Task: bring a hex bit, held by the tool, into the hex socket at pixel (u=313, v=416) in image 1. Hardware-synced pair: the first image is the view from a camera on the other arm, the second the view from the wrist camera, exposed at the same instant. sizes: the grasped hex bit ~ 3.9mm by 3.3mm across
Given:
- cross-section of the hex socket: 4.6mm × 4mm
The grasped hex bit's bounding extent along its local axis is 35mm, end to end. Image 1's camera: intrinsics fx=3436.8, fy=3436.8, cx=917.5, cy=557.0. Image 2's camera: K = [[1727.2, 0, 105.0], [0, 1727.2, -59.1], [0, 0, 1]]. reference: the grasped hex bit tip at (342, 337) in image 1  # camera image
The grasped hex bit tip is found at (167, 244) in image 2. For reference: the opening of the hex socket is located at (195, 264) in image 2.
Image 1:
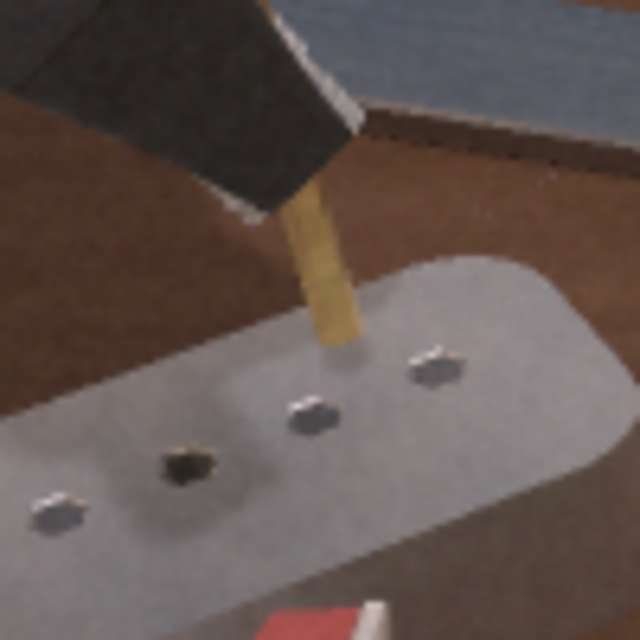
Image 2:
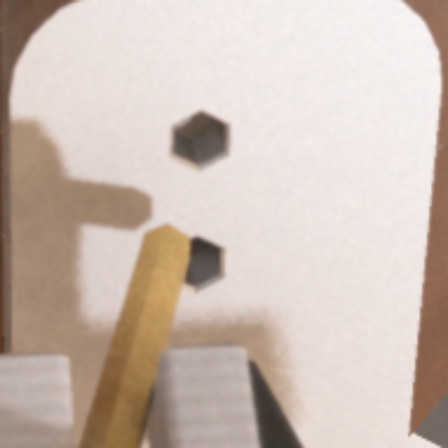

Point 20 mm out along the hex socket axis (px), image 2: (240, 428)
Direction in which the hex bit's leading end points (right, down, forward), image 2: [0.18, -0.36, 0.92]
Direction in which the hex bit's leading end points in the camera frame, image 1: [0.19, 0.88, 0.44]
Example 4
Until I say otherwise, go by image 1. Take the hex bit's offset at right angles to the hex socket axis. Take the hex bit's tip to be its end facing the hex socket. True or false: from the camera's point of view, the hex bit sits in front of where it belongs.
False
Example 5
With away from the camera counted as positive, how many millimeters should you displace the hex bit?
-3.9 mm
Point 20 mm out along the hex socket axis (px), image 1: (266, 208)
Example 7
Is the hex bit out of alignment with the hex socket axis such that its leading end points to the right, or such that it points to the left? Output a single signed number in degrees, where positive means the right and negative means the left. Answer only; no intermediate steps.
4
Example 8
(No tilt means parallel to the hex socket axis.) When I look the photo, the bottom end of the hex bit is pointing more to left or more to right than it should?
right
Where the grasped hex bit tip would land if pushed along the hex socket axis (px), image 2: (160, 215)
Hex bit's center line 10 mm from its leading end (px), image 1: (308, 222)
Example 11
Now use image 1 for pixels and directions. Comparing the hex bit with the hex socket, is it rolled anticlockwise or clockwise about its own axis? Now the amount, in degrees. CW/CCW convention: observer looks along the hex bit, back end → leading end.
0°
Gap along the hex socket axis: 4.1 mm
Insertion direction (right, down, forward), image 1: [0.06, 0.76, 0.65]
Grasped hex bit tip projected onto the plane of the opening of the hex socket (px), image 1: (351, 378)
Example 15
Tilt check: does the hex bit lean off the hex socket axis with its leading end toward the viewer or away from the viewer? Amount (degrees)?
15° toward
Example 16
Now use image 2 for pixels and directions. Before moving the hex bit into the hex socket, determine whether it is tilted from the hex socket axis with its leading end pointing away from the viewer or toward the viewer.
Away
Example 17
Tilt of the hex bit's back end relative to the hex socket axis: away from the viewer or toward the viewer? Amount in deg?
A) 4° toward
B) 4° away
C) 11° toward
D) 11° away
A
